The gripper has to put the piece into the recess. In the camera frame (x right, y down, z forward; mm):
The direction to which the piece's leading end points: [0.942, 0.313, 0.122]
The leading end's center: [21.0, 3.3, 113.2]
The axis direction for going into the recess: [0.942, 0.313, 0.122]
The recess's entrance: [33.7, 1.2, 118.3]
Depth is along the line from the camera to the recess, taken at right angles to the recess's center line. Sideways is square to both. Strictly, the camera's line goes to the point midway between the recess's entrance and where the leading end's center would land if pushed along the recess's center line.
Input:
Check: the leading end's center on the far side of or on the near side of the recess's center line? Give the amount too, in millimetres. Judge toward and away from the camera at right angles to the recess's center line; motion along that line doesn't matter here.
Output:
Near side, 4.1 mm
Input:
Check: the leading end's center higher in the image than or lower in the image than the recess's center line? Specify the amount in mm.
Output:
Lower, 5.8 mm
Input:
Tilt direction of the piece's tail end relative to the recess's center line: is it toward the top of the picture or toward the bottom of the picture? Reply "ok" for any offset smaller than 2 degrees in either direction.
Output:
ok
